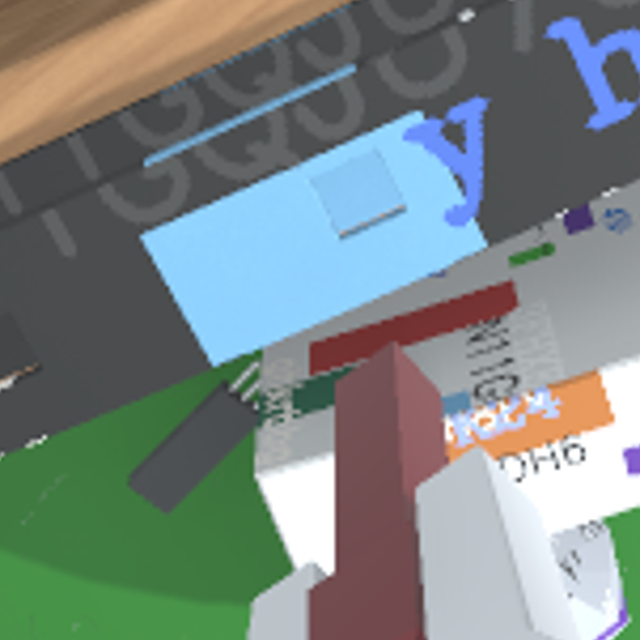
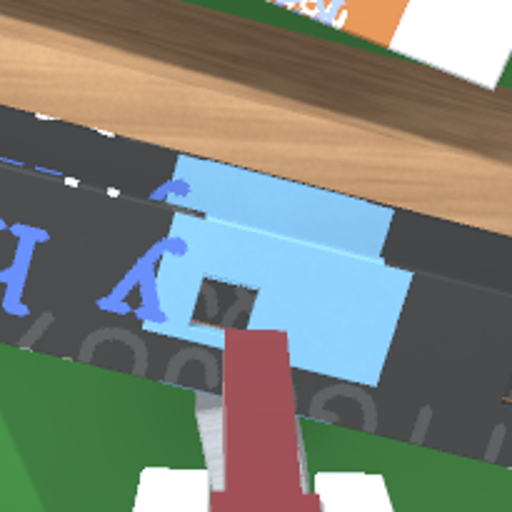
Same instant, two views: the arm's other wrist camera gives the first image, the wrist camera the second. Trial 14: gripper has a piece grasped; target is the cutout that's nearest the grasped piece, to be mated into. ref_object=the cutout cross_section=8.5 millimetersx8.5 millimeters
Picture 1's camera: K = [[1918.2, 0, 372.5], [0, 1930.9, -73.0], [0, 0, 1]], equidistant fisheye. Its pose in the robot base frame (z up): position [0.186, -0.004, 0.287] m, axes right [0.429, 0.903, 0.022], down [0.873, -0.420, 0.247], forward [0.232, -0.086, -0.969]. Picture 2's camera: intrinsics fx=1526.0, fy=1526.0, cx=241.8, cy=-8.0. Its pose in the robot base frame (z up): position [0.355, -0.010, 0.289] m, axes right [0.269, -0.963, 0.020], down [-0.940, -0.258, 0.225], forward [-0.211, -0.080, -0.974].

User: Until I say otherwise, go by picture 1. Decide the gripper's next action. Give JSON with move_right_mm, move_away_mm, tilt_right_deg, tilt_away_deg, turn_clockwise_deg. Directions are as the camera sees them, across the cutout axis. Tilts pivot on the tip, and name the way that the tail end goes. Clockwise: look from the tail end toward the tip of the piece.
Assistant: {"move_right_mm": -2.1, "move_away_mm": -8.3, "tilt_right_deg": 0, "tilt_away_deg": 1, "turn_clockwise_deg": 13}
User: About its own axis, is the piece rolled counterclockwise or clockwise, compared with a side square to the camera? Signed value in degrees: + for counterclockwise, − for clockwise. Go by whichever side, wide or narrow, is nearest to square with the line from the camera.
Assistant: 36
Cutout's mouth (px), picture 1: [357, 195]
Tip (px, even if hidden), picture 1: [387, 386]
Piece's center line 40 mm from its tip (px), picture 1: [399, 601]
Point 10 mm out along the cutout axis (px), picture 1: [359, 229]
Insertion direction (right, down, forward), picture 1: [-0.02, -0.25, 0.97]
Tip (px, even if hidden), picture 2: [254, 356]
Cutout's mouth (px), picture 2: [224, 307]
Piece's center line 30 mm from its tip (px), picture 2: [260, 488]
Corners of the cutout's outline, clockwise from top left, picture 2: [204, 274], [260, 288], [244, 340], [189, 326]
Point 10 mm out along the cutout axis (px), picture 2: [225, 338]
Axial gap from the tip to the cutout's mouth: 31 mm
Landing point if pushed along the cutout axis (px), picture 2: [248, 257]
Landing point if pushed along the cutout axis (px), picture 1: [379, 260]
